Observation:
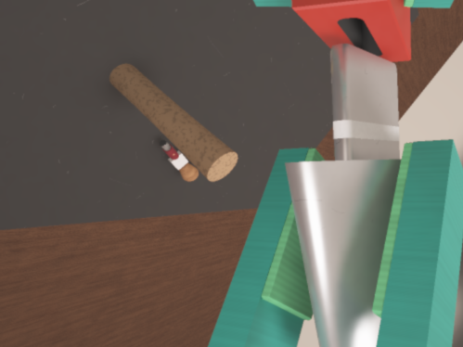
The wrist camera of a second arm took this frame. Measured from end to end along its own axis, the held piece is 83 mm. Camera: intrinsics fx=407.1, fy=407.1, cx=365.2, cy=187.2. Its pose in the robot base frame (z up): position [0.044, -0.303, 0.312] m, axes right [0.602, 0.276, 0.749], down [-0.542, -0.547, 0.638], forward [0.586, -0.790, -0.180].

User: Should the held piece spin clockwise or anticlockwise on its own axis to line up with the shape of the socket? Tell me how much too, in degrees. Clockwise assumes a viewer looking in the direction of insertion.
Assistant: clockwise, 19°

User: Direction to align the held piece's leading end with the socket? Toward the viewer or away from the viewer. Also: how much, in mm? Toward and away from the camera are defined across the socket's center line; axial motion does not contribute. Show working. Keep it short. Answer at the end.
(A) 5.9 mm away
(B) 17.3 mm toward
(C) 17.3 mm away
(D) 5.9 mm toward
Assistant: Tip at [366, 56], socket at [362, 40]
Gap along the axis ≈ 1.8 mm
Pushed straight in, it lands at [366, 48]
Its miss has a component of 8.5 px away from the viewer
Scale that way ≈ 1.44 px/mm
Offset = 8.5 / 1.44 = 5.9 mm
Final answer: D

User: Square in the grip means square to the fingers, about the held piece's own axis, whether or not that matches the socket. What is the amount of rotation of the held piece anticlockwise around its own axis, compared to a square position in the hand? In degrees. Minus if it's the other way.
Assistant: 7

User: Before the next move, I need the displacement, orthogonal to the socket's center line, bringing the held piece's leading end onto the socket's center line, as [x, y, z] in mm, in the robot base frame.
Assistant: [-4.0, 4.3, 0.6]

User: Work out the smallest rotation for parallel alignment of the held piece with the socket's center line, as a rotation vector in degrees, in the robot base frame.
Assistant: [0, -1, -1]

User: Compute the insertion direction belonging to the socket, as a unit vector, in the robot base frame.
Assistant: [0.52, 0.56, -0.65]

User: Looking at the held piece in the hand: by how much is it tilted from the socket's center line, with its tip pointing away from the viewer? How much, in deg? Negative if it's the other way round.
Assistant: -1

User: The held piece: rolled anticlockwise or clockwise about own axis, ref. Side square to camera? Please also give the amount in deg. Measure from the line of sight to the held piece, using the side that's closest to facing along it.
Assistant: anticlockwise, 31°

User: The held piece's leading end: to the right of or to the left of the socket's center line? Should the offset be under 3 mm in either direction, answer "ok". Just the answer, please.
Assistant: ok

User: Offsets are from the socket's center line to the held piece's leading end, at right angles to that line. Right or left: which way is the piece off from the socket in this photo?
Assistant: It's off to the right.

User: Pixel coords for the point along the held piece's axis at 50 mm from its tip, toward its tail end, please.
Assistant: [374, 267]

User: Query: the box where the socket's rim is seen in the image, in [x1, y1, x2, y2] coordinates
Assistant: [337, 17, 382, 57]

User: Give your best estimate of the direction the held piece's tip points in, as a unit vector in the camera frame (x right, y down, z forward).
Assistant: [-0.04, -1.00, -0.05]

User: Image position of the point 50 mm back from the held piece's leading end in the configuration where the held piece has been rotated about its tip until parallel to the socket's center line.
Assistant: [370, 268]

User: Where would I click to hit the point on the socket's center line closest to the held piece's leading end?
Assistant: [362, 48]
